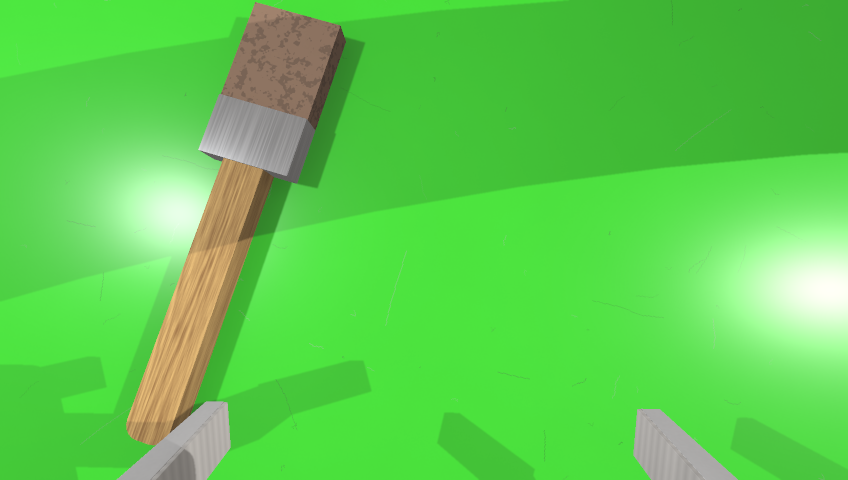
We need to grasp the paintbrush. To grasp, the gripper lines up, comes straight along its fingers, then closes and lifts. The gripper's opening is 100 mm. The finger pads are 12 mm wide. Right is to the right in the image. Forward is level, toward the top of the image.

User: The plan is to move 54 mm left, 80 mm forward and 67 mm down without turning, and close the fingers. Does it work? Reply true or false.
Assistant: true

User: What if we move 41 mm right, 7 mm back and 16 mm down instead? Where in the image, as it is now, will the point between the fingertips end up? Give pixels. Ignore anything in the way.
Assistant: [577, 434]
